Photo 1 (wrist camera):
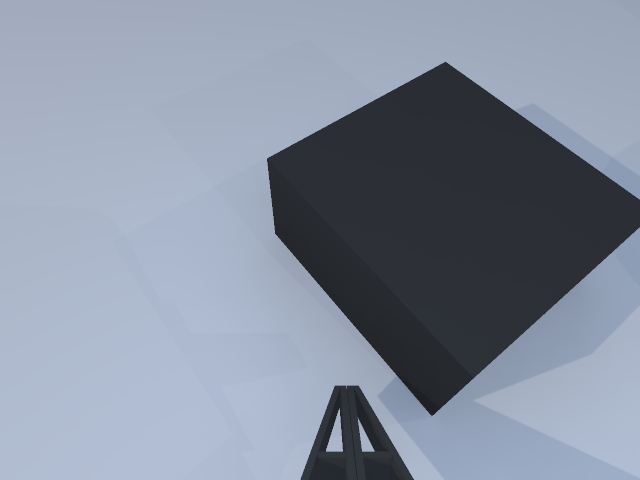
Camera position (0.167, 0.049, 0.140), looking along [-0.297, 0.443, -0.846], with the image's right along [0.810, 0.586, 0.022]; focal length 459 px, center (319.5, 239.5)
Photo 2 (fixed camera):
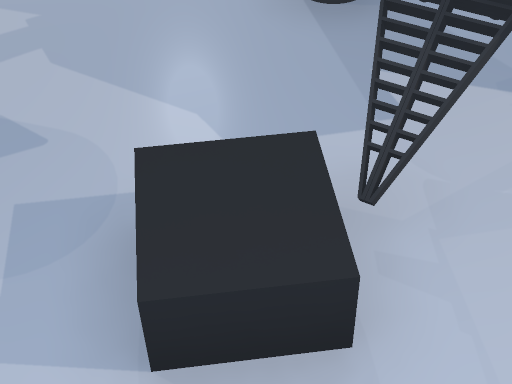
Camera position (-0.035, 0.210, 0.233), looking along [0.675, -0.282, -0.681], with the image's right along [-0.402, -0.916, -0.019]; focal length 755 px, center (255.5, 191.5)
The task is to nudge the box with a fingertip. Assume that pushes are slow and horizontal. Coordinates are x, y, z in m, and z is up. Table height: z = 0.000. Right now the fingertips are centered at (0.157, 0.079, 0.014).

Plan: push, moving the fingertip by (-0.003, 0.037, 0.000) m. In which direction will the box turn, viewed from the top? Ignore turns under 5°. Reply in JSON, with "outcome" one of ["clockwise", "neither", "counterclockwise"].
{"outcome": "neither"}
